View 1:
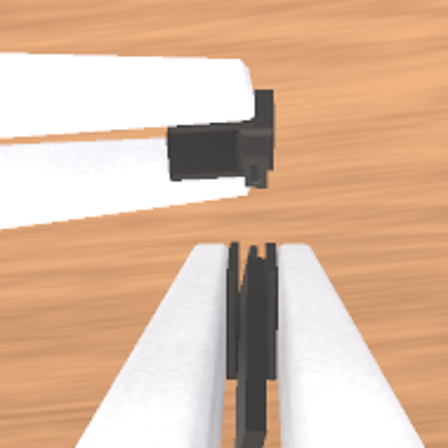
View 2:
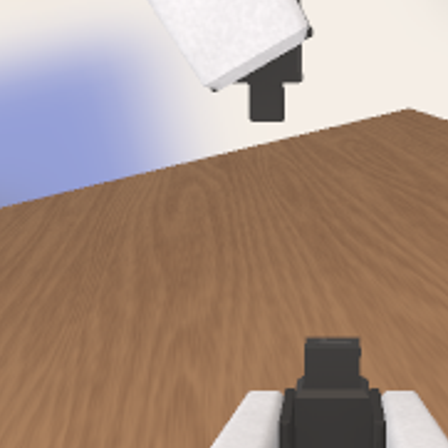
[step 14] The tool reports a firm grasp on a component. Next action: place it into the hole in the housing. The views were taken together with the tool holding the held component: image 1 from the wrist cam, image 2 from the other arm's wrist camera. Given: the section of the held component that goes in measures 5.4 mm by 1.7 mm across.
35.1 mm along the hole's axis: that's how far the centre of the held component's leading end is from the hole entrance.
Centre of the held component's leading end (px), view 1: (252, 255)
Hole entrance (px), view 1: (255, 172)
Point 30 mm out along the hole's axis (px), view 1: (256, 273)
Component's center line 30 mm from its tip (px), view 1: (250, 392)
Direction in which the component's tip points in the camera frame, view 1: [0.00, -0.60, 0.80]
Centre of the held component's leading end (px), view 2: (267, 121)
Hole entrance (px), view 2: (332, 342)
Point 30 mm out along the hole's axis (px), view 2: (333, 154)
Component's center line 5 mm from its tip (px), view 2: (266, 87)
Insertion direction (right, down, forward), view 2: [-0.01, 0.97, 0.24]
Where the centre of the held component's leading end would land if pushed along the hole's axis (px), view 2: (269, 344)
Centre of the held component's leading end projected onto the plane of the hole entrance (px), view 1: (251, 135)
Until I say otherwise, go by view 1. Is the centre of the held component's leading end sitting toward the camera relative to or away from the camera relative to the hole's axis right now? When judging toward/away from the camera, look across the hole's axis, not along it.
Toward
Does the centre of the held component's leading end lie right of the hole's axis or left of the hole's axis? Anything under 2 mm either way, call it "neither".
neither
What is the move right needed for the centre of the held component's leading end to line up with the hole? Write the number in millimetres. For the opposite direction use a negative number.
0.8
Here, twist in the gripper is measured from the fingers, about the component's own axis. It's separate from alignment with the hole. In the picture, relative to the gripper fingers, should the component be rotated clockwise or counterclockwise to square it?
It should be rotated counterclockwise.
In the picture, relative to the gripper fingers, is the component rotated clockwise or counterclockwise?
It's rotated clockwise.
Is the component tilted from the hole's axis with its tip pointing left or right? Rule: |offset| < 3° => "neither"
neither
